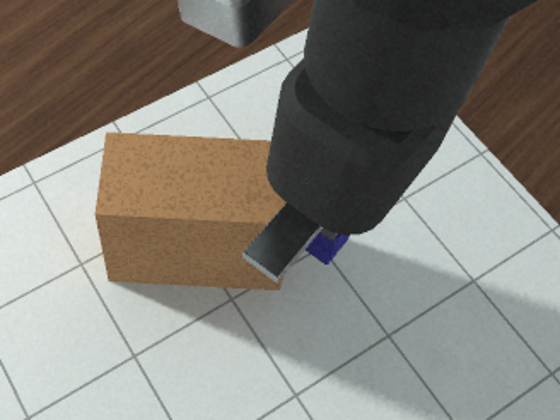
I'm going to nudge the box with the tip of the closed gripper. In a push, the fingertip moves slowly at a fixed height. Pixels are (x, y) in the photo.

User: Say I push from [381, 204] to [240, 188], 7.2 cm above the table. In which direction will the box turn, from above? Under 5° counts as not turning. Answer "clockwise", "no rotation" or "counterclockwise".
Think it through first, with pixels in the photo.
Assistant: In the photo, it goes mostly left.
The center of mass is at [197, 215]. Projected to the push's height, it's at [198, 183].
The push's line passes through the center of mass.
Pushing left, through the center of mass, slides it with almost no turn.
Answer: no rotation
